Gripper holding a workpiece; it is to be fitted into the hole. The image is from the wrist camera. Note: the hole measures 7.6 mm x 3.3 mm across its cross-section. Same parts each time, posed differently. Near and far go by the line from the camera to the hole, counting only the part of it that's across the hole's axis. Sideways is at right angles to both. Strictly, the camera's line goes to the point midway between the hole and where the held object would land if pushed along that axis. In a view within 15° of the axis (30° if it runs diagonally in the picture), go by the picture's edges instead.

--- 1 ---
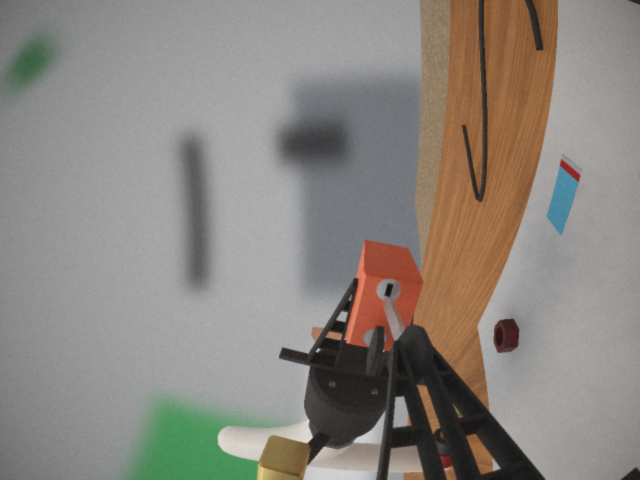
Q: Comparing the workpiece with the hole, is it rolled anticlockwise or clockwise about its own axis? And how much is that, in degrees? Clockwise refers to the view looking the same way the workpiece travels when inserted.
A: 16° clockwise
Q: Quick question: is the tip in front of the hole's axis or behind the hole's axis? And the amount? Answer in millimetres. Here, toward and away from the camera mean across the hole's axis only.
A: 4 mm behind
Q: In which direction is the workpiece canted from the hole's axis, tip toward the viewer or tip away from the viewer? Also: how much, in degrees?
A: 8° toward
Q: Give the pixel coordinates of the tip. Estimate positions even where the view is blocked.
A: x=387, y=298

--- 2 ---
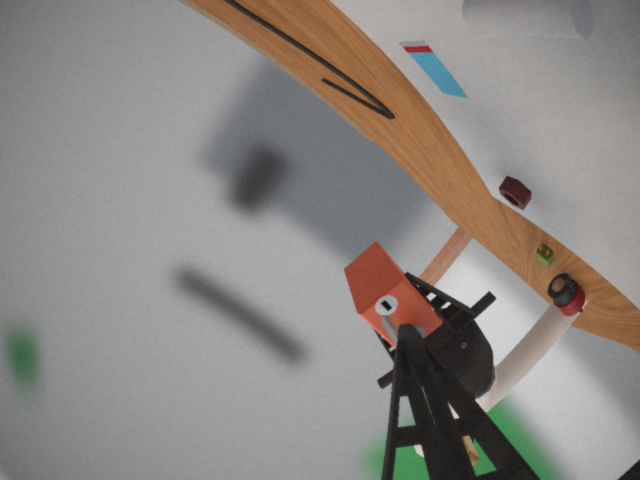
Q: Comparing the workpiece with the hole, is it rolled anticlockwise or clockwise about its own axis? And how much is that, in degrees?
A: 38° clockwise
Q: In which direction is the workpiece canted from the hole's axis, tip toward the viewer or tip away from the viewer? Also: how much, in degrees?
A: 10° away
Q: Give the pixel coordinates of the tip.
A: x=383, y=316

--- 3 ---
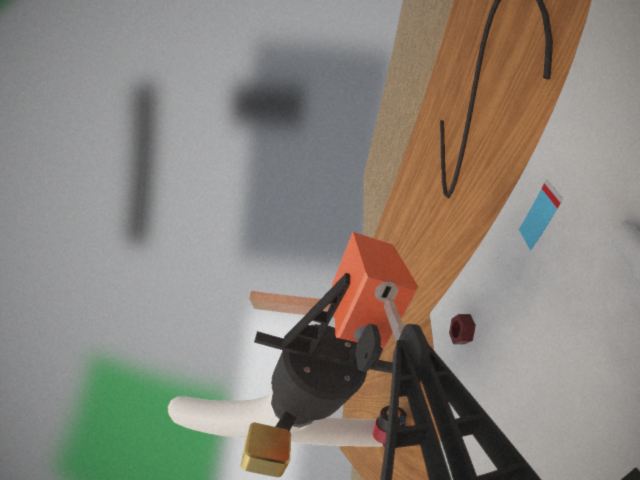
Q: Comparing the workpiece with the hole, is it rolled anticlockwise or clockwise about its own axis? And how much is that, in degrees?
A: 8° anticlockwise
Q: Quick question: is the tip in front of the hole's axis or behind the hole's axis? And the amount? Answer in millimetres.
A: 1 mm in front
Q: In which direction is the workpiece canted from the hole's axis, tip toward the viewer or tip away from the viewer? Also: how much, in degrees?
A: 1° away
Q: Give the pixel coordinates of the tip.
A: x=387, y=299

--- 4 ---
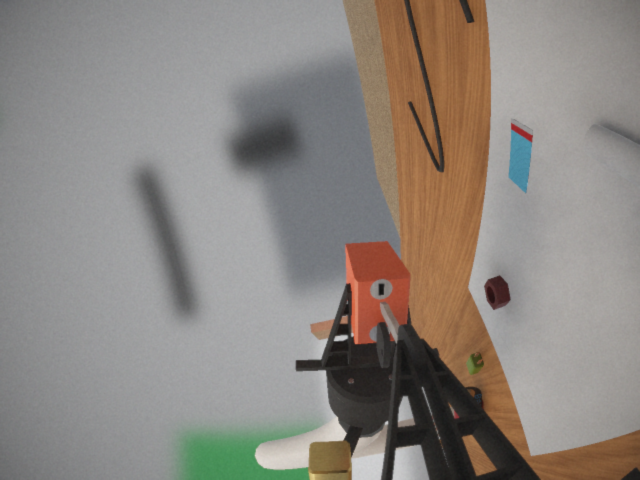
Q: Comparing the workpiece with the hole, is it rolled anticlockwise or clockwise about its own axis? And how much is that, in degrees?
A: 2° anticlockwise
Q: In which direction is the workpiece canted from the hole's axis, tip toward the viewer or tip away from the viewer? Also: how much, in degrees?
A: 2° toward
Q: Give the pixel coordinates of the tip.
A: x=382, y=303

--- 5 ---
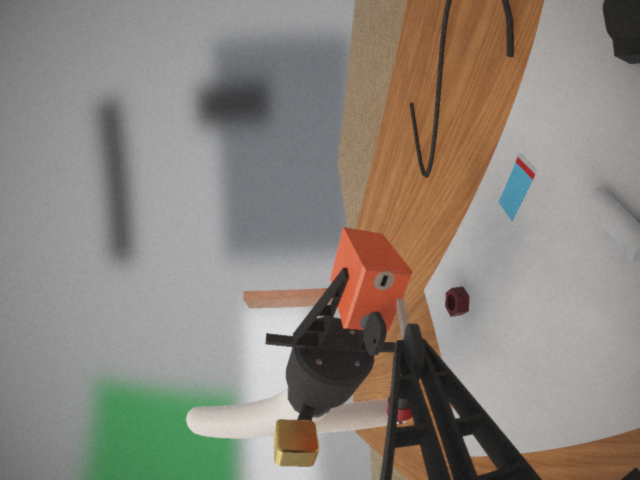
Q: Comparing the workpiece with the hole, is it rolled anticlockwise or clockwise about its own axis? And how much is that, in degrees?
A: 11° anticlockwise
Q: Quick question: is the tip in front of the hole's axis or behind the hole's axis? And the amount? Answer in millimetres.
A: 2 mm in front
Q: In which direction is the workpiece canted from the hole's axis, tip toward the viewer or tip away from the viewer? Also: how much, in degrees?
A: 10° away
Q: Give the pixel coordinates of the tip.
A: x=399, y=299

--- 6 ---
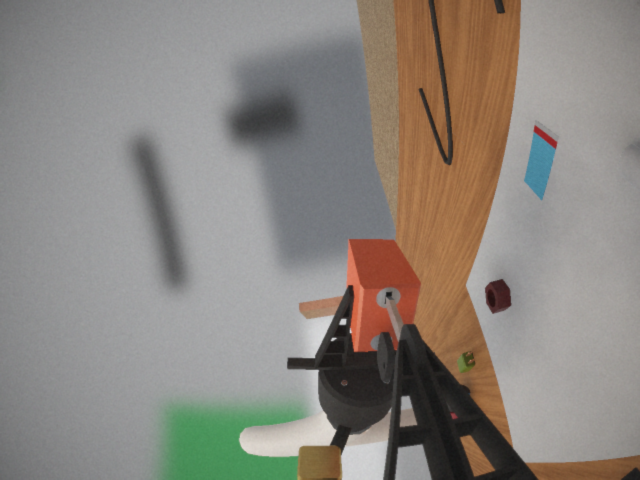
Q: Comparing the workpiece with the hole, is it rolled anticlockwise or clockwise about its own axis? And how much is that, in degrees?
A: 0°
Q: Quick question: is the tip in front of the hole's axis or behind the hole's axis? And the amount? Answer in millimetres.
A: 0 mm
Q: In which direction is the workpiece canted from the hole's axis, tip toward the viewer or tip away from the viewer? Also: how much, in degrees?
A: 0°
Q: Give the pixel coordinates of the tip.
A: x=388, y=298

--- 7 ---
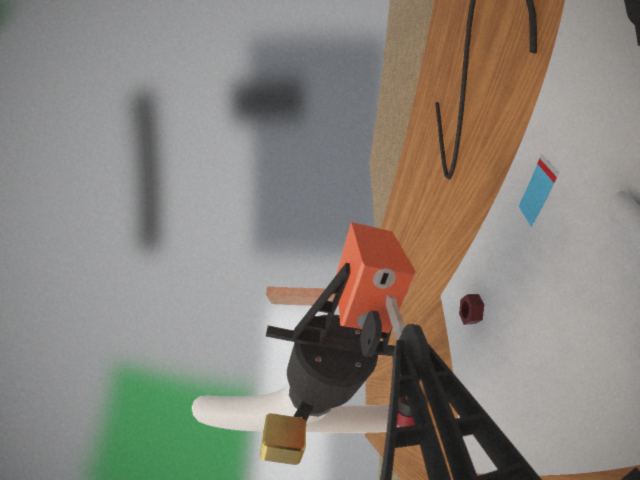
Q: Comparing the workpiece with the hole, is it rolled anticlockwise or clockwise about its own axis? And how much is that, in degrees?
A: 1° anticlockwise
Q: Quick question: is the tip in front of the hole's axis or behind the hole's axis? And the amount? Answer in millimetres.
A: 1 mm behind
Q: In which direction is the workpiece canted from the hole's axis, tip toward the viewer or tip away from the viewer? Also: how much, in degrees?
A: 0°
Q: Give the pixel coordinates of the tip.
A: x=389, y=296
